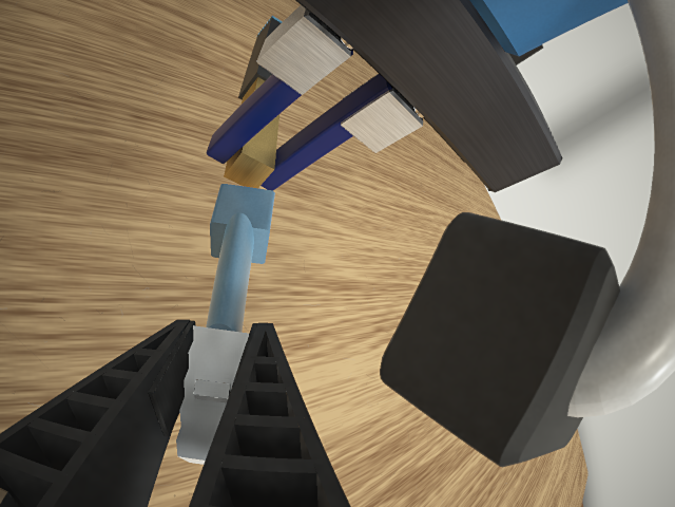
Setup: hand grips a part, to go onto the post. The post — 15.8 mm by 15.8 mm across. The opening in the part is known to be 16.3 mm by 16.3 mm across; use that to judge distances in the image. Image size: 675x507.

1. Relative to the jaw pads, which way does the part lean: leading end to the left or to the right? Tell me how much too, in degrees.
0°
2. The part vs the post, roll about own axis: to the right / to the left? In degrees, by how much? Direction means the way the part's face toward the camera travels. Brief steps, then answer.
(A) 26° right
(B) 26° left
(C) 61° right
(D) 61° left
Across its leading end, its midline runs from (220, 201) to (272, 209)
Matched to the post, that would run from (222, 193) to (268, 216)
So it's rolled about 26° to the left
Answer: B
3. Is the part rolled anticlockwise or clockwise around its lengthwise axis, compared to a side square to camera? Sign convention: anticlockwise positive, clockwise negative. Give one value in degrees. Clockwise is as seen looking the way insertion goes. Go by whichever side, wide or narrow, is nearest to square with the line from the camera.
4
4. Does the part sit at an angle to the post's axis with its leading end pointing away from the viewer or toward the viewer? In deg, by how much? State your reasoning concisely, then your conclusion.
Leading end at (246, 205)
50 mm back along its center line: (226, 318)
If it were straight, that would be at (234, 318)
The difference has a component of 1.3 px away from the viewer
At about 1.35 px/mm, that's 1.3 / 1.35 = 1.0 mm
Its back end leans asin(1.0 / 50) = 1° that way, so its leading end points toward the viewer
Answer: Toward, 1°
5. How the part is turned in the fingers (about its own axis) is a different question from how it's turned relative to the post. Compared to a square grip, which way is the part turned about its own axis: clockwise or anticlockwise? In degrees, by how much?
Clockwise, 13°
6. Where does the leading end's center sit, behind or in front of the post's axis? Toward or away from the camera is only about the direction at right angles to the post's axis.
Behind
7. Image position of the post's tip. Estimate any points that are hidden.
(248, 173)
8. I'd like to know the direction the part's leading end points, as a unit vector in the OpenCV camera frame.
[-0.01, -0.81, 0.59]
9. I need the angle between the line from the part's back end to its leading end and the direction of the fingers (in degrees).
33°
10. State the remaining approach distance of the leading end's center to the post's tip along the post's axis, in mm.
14.4 mm
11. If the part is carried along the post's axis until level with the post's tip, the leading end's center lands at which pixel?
(249, 181)
